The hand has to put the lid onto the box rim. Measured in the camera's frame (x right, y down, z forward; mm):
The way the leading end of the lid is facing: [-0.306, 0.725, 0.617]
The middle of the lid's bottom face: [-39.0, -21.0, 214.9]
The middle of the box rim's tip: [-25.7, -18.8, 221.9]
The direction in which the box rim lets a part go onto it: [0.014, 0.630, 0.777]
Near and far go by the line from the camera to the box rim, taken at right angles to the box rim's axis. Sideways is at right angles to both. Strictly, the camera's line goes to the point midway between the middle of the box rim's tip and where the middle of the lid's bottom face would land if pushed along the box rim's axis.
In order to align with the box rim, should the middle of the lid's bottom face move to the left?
no

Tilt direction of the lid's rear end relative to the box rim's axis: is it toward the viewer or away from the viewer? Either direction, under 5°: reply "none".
away

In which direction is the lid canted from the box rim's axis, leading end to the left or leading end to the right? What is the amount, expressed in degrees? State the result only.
20° left
